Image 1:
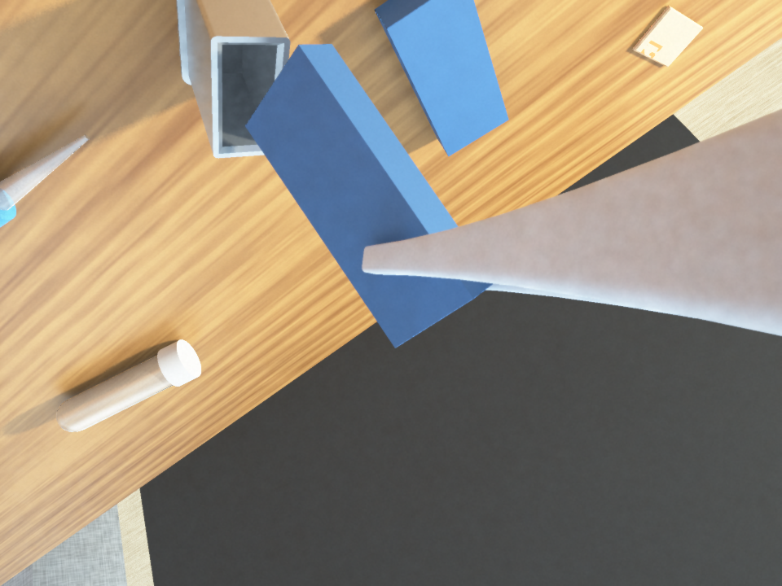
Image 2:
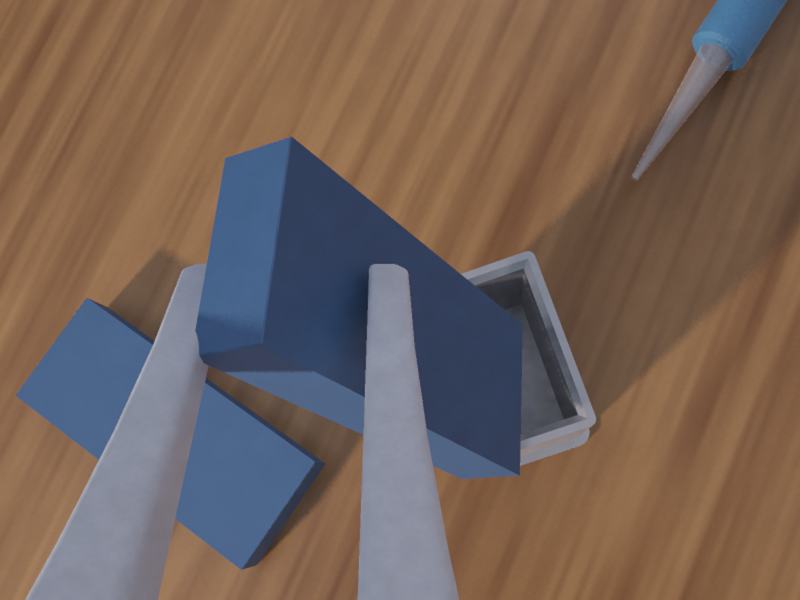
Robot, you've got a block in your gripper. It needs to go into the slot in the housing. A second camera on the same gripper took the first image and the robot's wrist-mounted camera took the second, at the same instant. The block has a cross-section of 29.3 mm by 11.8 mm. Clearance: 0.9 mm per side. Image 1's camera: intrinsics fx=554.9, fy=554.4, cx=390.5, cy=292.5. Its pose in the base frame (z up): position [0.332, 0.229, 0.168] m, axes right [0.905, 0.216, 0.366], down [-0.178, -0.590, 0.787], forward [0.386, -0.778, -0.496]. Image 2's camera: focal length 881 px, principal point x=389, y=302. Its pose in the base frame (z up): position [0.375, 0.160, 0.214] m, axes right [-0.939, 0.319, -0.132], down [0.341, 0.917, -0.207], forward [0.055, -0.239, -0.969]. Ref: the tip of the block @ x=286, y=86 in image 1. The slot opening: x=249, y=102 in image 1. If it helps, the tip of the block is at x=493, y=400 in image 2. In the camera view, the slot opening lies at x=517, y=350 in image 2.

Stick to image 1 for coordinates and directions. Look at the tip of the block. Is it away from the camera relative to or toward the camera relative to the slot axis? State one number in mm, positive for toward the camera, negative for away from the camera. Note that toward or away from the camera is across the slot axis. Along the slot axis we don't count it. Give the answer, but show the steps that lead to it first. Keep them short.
Tip at x=286, y=86, slot at x=249, y=102
Gap along the axis ≈ 5.5 mm
Pushed straight in, it lands at x=280, y=73
Its miss has a component of 15.4 px toward the camera
Scale that way ≈ 3.28 px/mm
Offset = 15.4 / 3.28 = 4.7 mm
=> 4.7
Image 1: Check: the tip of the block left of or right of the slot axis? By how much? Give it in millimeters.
10.6 mm right
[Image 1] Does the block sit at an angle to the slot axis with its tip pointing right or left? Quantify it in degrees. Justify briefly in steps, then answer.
Tip at x=286, y=86
50 mm back along its center line: x=395, y=246
If it were straight, that would be at x=350, y=228
The difference has a component of 41.7 px right
At about 4.3 px/mm, that's 41.7 / 4.3 = 9.7 mm
Its back end leans asin(9.7 / 50) = 11° that way, so its tip points left
=> 11 degrees left
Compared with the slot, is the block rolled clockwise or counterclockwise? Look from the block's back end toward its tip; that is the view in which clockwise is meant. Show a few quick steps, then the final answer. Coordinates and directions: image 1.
Across its tip, its midline runs from x=261, y=123 to x=315, y=43
Matched to the slot, that would run from x=274, y=119 to x=300, y=46
So it's rolled about 18° clockwise
=> Clockwise
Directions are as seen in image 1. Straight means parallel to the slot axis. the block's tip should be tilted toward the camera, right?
no
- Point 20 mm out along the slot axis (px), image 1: x=268, y=151
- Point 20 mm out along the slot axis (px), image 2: x=518, y=332
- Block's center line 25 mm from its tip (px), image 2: x=425, y=358
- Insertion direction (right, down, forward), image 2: [0.13, 0.21, 0.97]
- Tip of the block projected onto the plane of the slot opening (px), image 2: x=493, y=403
